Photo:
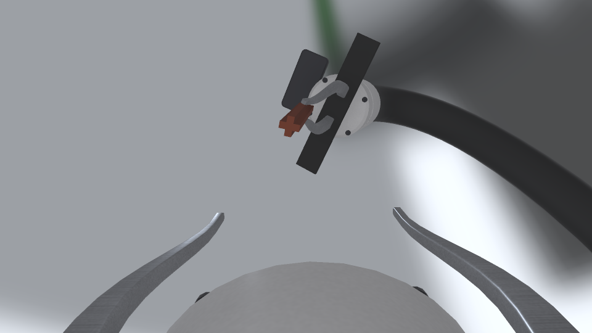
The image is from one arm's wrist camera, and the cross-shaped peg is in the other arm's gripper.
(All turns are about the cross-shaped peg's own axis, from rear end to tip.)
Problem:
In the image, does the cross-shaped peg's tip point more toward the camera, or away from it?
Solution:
Toward

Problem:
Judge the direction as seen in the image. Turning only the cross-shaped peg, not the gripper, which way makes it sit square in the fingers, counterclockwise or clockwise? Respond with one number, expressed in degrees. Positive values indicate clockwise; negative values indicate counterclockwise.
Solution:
13
